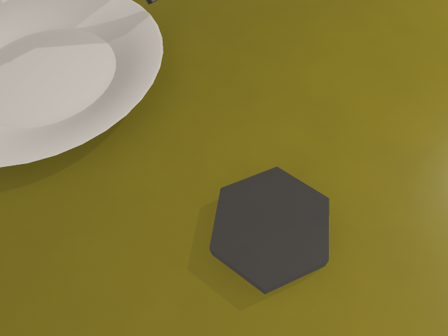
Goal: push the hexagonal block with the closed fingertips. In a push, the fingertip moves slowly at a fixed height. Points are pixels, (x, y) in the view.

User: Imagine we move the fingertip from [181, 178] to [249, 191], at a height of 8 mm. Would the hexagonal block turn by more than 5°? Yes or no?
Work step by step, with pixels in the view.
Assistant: In the view, it goes mostly right.
The center of mass is at [271, 226].
The push's line passes above the center of mass.
Pushing right, above the center of mass, turns it clockwise.
Answer: Yes
